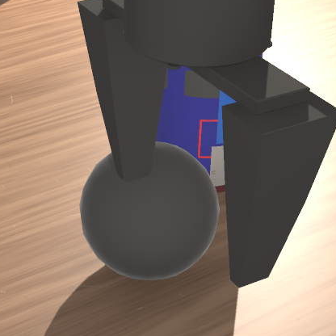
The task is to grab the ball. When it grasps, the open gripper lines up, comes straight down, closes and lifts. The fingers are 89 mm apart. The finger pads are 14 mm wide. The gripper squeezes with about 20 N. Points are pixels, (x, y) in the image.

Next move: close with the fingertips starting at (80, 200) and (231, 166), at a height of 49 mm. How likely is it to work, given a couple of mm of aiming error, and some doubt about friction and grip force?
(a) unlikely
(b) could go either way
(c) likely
b
